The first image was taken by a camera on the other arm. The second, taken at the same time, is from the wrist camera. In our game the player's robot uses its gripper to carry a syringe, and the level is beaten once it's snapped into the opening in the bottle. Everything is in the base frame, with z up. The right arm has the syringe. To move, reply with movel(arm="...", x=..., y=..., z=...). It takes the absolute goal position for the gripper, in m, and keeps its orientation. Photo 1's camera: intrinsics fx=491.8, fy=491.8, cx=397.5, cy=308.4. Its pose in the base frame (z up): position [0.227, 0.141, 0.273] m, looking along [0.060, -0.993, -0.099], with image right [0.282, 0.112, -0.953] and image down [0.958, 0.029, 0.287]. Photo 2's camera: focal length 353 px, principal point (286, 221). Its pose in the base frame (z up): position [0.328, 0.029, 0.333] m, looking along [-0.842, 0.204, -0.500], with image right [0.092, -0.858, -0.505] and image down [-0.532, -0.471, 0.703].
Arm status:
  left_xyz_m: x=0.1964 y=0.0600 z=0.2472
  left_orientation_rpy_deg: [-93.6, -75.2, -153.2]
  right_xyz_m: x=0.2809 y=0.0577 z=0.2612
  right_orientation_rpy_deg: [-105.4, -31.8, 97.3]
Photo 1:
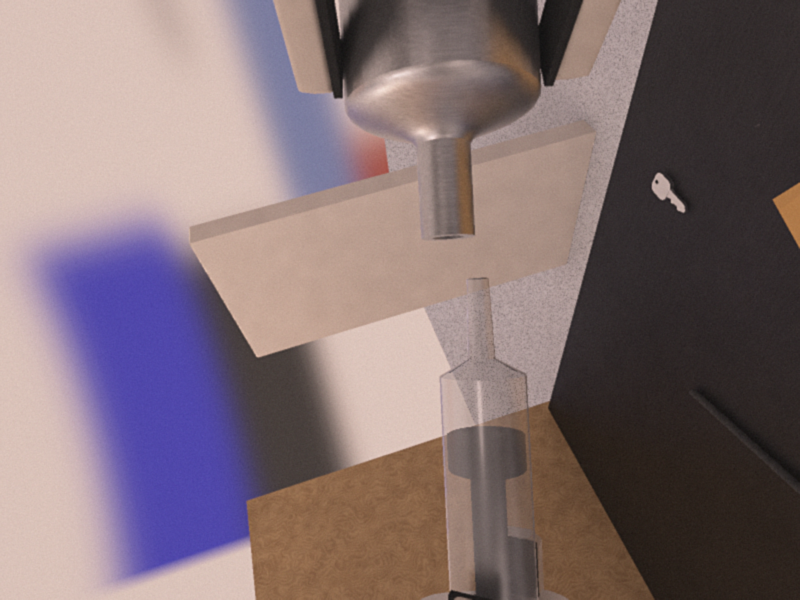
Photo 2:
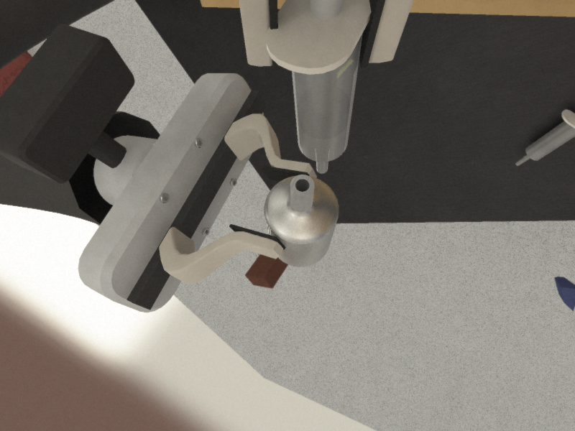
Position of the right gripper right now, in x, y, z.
x=0.2809 y=0.0577 z=0.2612
